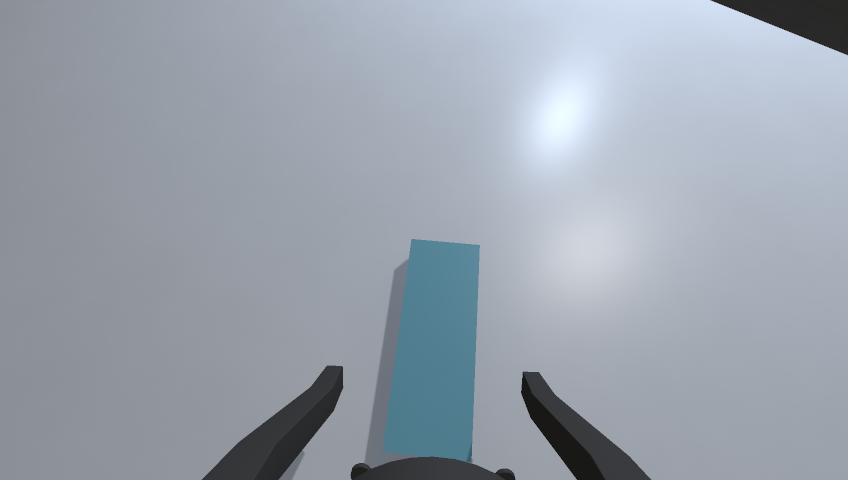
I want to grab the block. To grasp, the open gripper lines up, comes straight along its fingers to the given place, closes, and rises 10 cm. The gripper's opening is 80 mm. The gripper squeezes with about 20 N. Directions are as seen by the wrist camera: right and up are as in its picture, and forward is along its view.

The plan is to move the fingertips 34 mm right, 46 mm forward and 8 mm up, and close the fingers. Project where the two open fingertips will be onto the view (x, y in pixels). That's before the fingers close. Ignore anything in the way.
(419, 334) and (560, 338)

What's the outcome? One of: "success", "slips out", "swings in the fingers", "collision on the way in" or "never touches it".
collision on the way in

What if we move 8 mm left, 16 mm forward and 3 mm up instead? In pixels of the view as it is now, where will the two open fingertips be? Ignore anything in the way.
(334, 359) and (497, 364)

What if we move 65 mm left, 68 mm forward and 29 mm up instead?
(262, 291) and (389, 294)

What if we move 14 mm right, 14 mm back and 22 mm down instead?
(369, 441) and (565, 448)

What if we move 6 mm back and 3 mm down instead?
(340, 388) and (525, 394)

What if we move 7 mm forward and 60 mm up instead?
(346, 244) and (517, 248)

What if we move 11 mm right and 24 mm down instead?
(366, 430) and (545, 436)
